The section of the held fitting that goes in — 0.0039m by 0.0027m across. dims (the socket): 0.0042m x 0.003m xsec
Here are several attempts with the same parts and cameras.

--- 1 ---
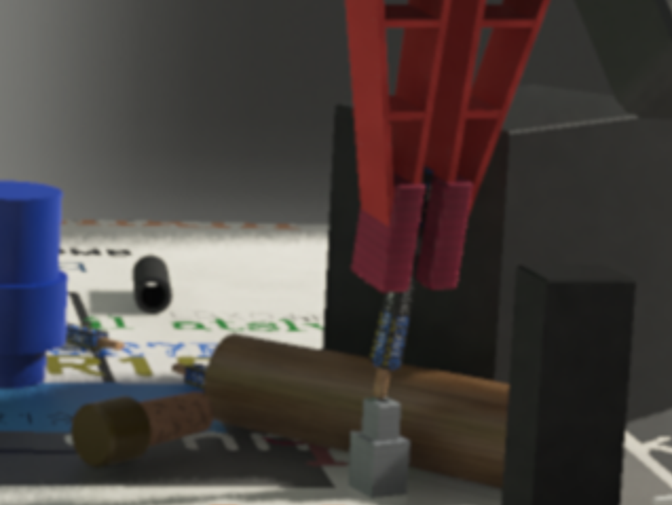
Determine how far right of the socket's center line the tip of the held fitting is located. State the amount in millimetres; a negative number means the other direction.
-1.0

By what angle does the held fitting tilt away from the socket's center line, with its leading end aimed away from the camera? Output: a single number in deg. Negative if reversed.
5

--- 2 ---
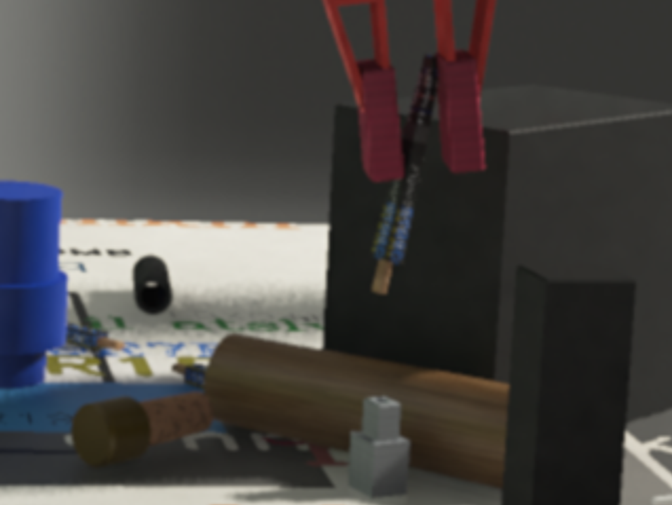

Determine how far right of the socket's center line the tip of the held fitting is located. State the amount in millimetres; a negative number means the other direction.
-2.4

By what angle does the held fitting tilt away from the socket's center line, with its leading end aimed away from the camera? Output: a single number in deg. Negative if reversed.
-6

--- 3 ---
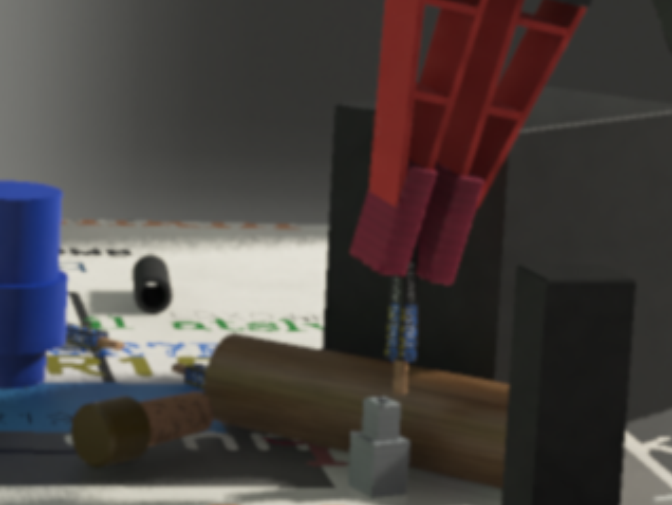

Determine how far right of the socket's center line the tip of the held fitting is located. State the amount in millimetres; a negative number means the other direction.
4.2

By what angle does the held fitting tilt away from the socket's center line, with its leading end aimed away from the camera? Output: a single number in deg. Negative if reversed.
-10

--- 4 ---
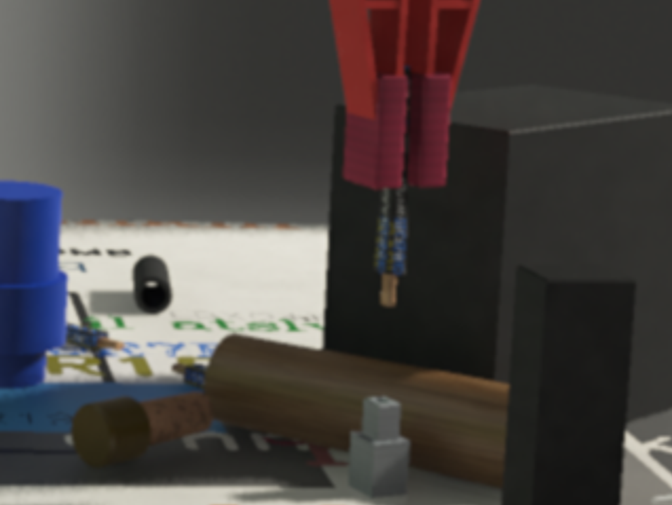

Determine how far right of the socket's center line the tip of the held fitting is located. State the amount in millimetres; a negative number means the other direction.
0.0

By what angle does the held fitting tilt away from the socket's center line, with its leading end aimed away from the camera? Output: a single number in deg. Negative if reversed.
0

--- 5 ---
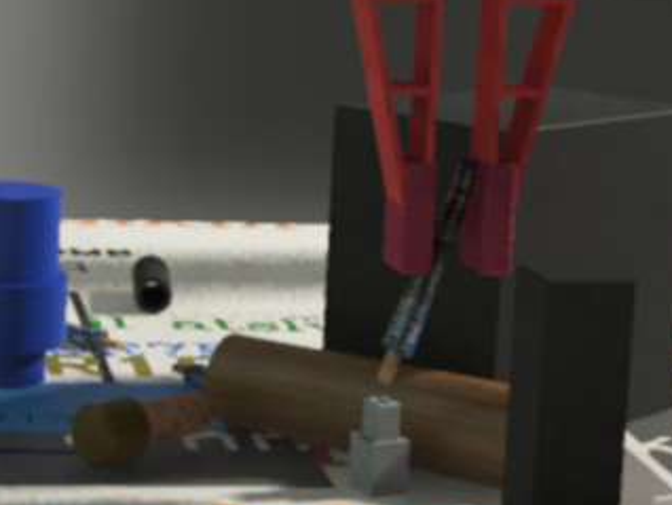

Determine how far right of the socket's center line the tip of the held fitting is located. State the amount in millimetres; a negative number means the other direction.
-0.1

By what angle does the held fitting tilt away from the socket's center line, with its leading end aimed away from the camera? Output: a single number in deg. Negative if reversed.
-10

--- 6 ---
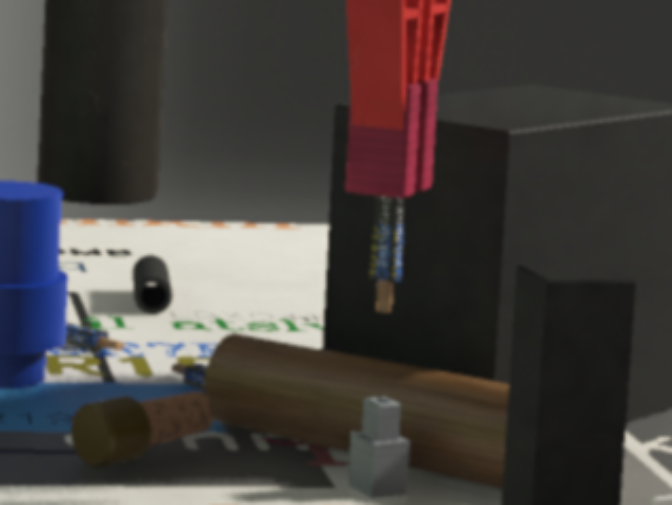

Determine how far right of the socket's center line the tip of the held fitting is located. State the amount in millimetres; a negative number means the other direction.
-1.0

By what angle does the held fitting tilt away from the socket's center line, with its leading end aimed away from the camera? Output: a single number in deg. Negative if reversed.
0
